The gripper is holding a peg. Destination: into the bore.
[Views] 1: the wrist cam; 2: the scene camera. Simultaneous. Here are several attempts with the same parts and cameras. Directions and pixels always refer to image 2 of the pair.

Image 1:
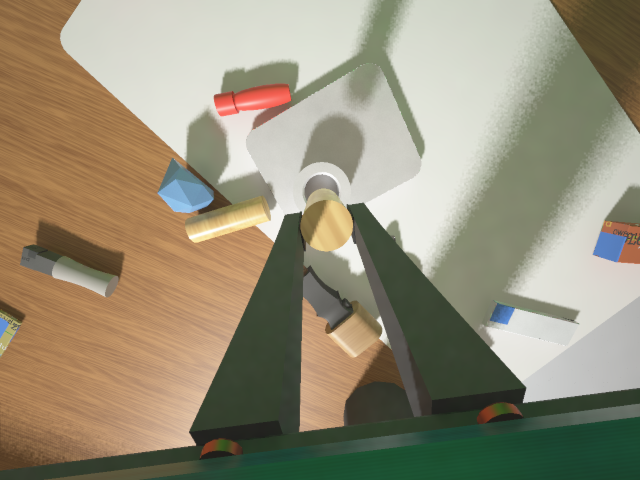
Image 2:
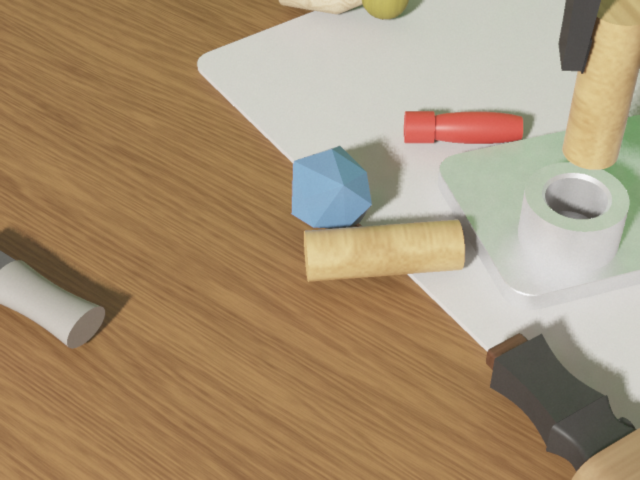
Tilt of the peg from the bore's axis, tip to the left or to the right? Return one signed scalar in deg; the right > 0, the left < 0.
0
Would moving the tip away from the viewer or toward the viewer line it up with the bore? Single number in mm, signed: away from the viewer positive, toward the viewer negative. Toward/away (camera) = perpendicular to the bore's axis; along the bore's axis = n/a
6
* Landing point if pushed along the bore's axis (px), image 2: [578, 205]
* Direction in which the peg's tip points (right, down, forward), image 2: [0.01, 0.71, 0.70]

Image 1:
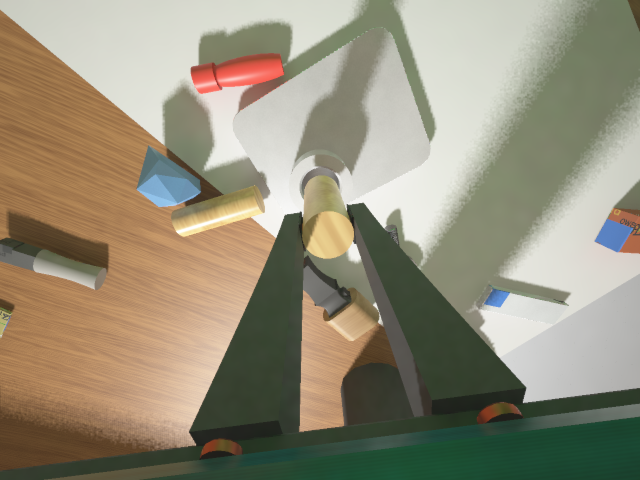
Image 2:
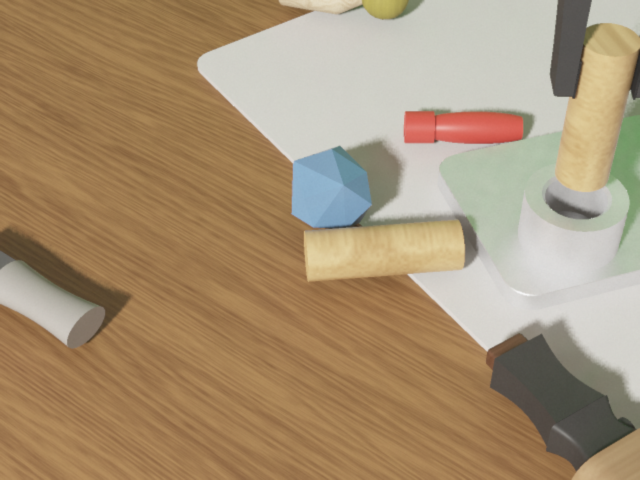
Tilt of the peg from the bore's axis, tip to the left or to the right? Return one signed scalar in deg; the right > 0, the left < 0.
0
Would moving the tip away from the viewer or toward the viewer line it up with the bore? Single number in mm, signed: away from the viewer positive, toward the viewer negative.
0
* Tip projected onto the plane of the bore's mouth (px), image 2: [576, 195]
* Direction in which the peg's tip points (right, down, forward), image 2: [0.01, 0.71, 0.70]
